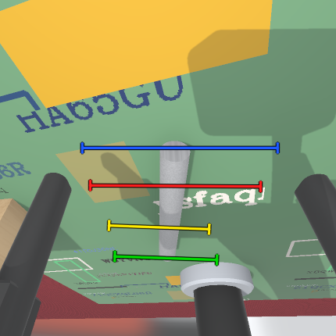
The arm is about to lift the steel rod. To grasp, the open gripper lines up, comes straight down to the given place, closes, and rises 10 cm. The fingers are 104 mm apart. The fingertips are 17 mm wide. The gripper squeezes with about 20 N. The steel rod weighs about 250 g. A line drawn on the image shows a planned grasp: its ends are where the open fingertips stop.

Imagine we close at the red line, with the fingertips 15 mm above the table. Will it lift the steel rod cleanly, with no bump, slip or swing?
No
